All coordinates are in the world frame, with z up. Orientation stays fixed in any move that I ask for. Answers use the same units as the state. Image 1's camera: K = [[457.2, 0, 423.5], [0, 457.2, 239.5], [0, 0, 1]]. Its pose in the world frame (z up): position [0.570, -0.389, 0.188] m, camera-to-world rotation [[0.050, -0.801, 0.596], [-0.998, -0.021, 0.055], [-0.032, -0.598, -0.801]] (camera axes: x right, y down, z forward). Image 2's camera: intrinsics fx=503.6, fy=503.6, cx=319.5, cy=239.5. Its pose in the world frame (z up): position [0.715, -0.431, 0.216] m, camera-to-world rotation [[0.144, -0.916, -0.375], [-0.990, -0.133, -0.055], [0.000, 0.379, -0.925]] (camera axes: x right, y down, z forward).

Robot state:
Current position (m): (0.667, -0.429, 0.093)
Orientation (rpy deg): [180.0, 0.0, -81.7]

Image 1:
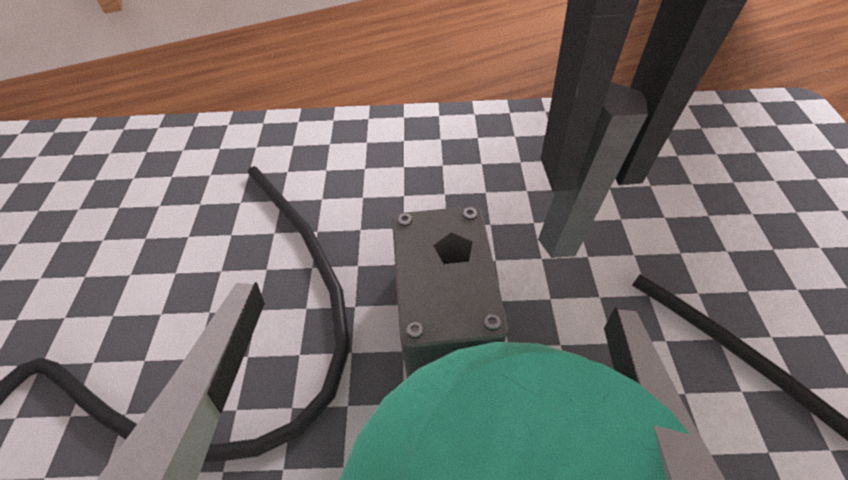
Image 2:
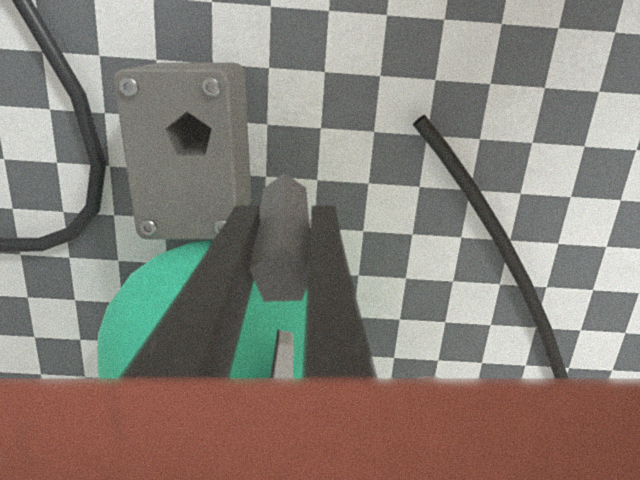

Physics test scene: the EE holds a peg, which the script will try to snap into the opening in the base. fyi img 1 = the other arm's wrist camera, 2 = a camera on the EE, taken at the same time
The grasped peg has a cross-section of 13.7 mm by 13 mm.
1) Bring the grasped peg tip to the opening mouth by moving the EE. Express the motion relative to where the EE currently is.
(0.010, 0.036, -0.019)
